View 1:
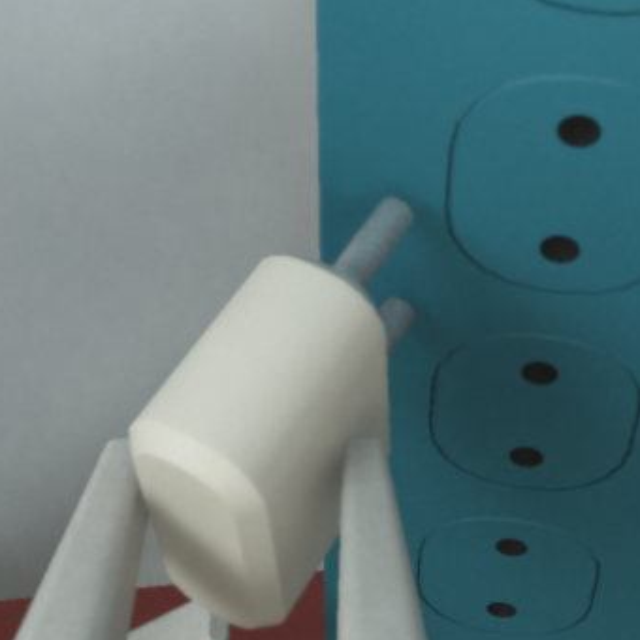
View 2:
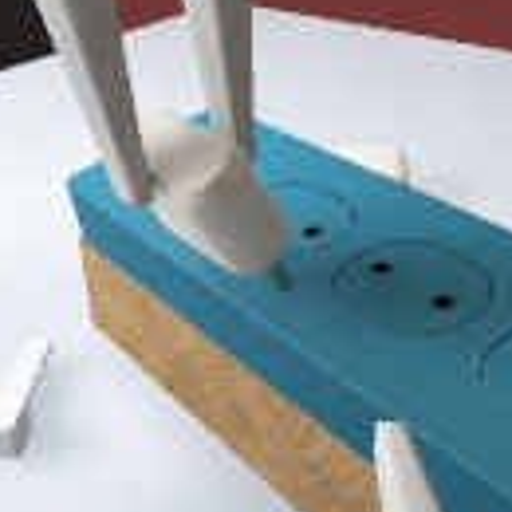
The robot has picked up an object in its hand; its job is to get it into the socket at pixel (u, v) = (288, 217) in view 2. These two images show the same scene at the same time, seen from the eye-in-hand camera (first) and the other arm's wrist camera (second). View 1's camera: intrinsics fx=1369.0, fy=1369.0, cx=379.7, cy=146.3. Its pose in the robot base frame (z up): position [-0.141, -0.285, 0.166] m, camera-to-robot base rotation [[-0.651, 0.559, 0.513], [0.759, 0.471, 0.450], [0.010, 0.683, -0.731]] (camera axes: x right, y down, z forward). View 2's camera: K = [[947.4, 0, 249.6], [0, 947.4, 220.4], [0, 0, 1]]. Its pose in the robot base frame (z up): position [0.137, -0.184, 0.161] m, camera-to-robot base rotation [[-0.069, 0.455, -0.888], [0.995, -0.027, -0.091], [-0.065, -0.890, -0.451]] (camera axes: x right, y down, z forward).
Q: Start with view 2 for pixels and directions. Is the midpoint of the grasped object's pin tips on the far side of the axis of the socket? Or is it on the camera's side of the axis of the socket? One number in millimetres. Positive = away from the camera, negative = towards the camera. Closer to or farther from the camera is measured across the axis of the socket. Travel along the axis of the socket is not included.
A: -20.8
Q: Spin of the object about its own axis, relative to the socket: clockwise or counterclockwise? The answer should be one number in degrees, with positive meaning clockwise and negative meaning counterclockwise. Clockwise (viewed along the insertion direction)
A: -1.4
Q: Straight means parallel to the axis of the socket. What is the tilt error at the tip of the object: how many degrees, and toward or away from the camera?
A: 15.3° away from the camera
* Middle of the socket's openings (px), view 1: (568, 192)
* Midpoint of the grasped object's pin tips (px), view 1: (401, 259)
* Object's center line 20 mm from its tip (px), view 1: (314, 382)
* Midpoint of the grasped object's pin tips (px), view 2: (258, 267)
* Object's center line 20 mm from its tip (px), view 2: (219, 216)
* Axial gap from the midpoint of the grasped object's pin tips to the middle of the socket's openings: 1.4 mm
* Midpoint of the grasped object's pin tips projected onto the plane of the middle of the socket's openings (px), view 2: (259, 273)
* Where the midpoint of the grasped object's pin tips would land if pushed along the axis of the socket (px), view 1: (402, 251)
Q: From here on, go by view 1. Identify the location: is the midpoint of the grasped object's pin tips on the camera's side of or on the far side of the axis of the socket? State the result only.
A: Far side
